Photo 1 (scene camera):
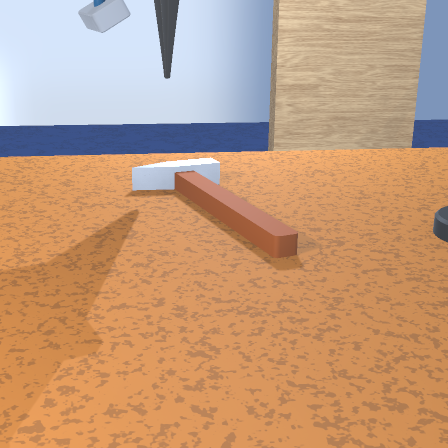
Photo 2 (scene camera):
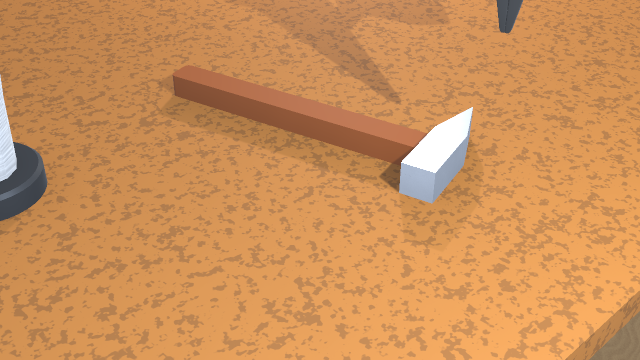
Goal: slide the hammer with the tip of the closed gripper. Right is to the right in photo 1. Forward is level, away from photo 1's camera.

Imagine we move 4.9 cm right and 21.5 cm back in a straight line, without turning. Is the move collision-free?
Yes
